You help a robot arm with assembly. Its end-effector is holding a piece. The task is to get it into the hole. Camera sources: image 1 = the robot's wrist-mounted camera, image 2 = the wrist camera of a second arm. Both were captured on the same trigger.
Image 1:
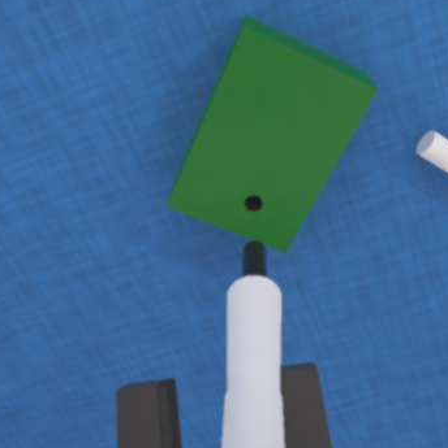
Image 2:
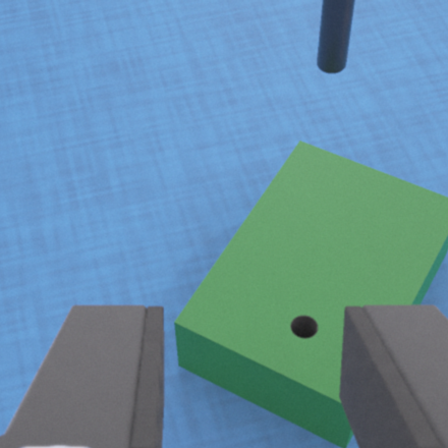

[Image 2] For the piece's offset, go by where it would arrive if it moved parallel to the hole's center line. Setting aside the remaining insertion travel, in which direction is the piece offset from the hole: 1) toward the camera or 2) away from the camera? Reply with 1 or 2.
2

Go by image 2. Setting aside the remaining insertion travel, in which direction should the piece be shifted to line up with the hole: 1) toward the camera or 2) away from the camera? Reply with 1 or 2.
1

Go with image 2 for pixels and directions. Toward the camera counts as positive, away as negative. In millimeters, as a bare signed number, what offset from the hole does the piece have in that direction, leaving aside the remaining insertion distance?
-15
